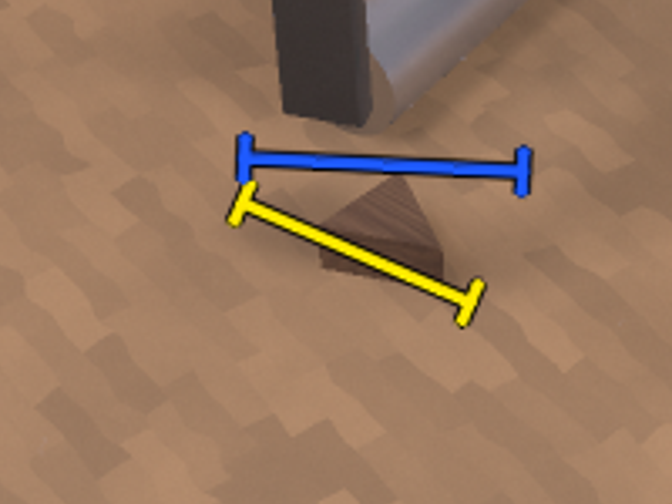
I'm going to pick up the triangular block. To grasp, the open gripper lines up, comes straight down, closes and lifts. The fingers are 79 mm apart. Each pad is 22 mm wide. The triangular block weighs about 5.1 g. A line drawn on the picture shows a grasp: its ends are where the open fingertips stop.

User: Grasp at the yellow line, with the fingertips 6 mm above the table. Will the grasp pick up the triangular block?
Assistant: Yes
